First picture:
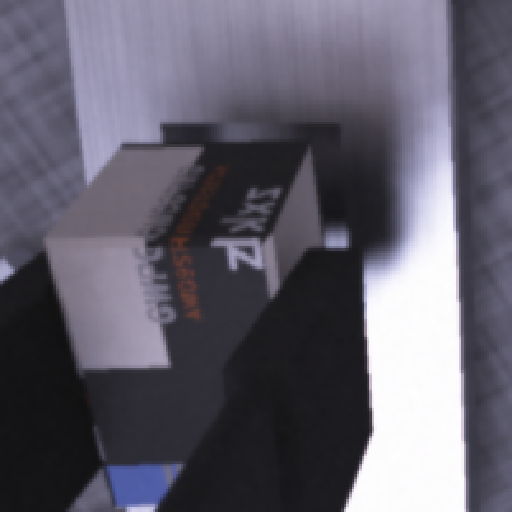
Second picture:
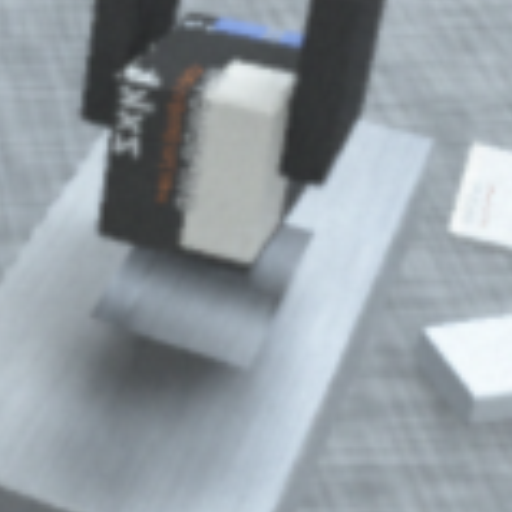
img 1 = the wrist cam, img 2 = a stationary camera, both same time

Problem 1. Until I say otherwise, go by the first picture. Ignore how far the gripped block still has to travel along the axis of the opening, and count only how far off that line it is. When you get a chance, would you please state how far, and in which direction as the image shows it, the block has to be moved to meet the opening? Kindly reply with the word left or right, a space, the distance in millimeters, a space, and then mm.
left 1.1 mm
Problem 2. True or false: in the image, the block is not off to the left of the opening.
True
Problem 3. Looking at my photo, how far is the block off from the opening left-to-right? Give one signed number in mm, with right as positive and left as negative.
+1.1 mm
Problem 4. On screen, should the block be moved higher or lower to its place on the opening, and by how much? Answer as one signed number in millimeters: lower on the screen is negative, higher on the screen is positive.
-2.5 mm
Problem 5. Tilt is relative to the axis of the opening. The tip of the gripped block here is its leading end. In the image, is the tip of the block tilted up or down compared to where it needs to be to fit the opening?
up
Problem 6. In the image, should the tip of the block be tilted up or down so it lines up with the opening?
down
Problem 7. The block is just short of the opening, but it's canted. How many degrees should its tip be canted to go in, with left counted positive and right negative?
-3°
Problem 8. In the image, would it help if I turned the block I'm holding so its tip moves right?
Yes
